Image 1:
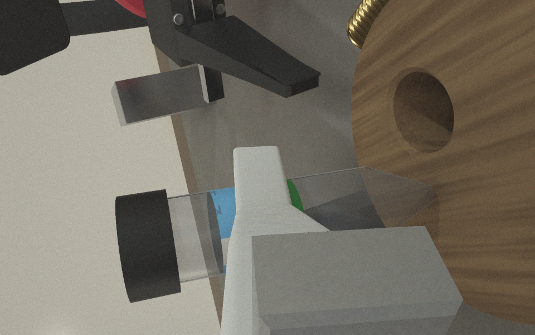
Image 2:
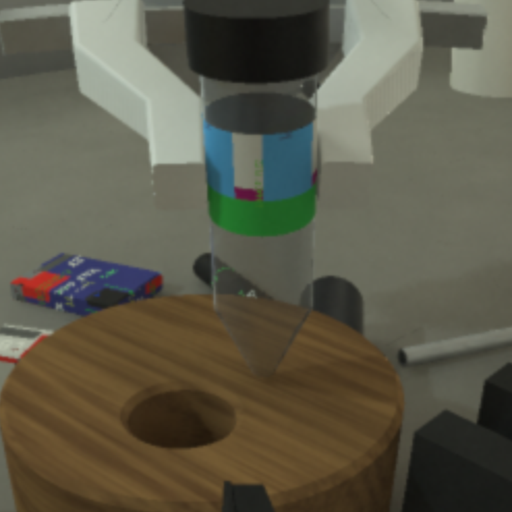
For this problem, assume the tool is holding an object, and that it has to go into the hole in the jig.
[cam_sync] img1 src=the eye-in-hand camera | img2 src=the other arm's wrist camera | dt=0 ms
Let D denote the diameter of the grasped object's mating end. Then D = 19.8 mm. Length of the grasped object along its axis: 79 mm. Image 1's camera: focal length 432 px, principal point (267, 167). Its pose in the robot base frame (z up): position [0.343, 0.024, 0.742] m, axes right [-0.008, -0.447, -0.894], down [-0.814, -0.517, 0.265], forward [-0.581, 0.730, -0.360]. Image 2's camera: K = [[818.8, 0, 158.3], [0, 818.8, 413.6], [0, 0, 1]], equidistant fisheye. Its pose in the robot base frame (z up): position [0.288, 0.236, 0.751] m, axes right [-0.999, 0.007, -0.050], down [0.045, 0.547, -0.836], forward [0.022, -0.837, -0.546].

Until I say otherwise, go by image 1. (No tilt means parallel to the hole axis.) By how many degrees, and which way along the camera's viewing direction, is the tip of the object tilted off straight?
6° toward the camera
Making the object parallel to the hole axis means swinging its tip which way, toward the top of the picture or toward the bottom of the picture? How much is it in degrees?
up, 8°
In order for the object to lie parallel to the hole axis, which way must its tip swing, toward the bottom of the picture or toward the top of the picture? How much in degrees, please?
up, 8°
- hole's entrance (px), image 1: (417, 114)
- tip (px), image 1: (429, 193)
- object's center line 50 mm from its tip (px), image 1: (249, 226)
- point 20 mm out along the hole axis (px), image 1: (355, 131)
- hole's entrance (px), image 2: (182, 412)
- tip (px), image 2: (263, 370)
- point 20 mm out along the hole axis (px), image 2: (178, 323)
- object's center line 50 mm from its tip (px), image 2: (261, 155)
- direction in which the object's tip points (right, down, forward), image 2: [0.08, 0.73, 0.68]
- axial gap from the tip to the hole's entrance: 2.1 mm
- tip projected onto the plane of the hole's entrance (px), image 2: (263, 378)
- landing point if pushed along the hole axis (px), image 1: (434, 191)
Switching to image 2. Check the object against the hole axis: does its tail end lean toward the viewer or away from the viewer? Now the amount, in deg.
toward, 10°
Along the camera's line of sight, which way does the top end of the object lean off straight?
Toward the camera
